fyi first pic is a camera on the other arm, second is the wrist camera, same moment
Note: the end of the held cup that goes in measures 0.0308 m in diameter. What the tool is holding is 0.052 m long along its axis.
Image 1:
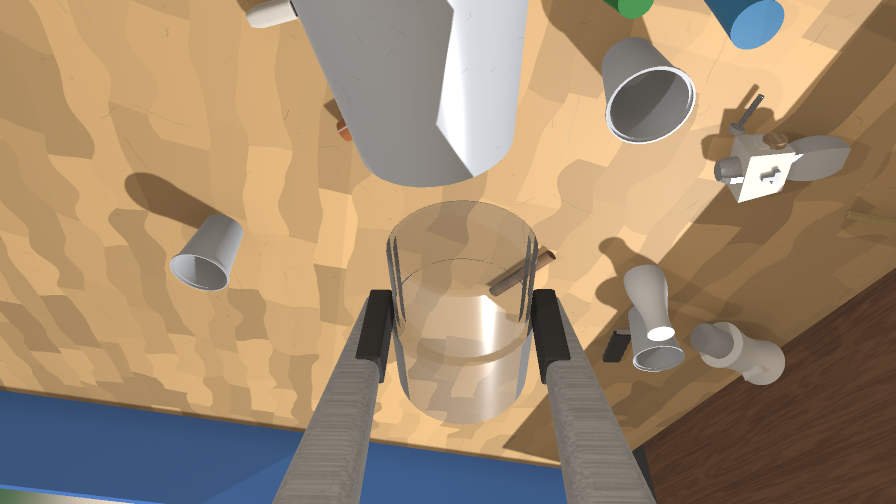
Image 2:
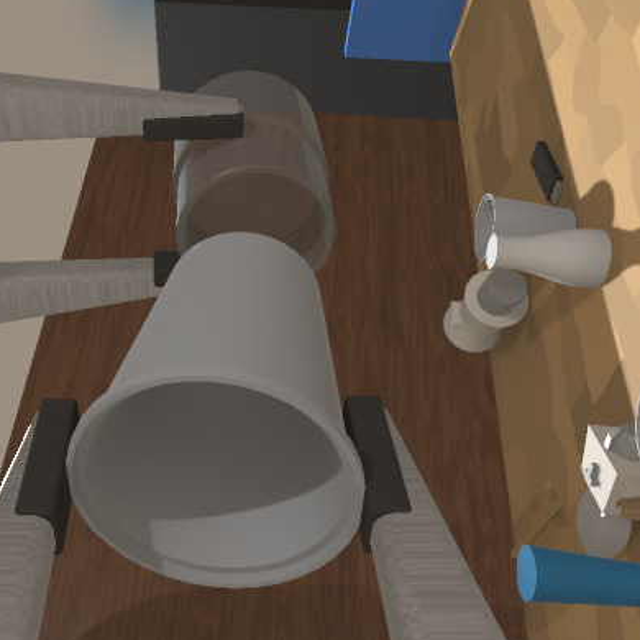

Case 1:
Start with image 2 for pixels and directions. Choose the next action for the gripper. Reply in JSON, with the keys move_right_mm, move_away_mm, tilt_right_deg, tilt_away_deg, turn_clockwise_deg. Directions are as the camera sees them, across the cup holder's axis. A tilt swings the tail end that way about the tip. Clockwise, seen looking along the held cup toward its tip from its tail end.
{"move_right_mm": 3.8, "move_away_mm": 5.4, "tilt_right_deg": 7, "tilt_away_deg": 6, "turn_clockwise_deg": 0}
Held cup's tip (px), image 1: (436, 137)
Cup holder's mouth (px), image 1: (461, 241)
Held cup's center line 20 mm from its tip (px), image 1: (420, 35)
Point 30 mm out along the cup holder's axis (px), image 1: (461, 128)
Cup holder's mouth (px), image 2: (255, 237)
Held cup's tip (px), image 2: (243, 299)
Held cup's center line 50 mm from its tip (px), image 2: (213, 483)
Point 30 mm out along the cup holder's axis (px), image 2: (263, 318)
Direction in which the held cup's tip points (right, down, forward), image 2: [0.15, -0.56, 0.81]
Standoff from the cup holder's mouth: 30.3 mm
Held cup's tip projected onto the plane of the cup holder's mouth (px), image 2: (237, 219)
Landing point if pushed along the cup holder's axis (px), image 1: (440, 253)
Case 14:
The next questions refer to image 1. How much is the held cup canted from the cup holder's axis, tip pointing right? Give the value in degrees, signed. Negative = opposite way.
+5
